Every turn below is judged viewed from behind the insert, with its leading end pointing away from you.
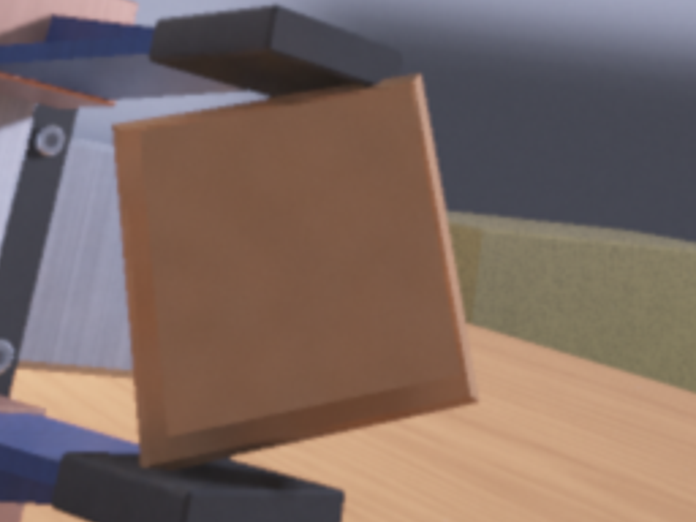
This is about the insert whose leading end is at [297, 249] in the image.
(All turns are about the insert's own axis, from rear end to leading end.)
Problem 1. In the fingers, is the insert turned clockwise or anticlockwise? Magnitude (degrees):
clockwise, 17.6°

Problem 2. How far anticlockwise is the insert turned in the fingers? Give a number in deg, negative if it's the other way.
-17.6
